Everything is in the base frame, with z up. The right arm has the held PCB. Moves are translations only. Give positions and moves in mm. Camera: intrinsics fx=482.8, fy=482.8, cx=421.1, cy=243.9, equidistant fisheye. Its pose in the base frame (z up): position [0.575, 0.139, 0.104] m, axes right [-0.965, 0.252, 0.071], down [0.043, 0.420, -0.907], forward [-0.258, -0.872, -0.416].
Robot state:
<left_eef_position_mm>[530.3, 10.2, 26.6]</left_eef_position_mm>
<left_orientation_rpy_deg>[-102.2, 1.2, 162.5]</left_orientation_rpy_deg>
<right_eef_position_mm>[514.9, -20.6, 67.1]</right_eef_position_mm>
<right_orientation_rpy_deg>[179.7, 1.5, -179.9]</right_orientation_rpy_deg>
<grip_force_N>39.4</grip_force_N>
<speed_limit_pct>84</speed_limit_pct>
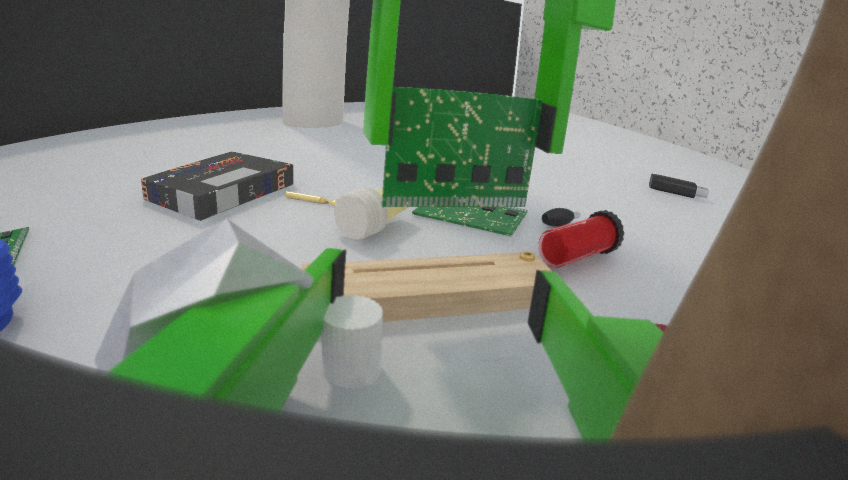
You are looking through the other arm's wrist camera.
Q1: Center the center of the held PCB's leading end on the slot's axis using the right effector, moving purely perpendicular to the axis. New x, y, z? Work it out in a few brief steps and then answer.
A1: Now at [514.9, -20.6, 67.1]
Move by [8.8, -2.6, 0.0]
x: 514.9 + 8.8 = 523.7
y: -20.6 - 2.6 = -23.2
z: 67.1 + 0.0 = 67.1
Answer: [523.7, -23.2, 67.1]
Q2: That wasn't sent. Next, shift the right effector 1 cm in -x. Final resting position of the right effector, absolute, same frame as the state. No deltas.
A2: [504.9, -20.6, 67.1]
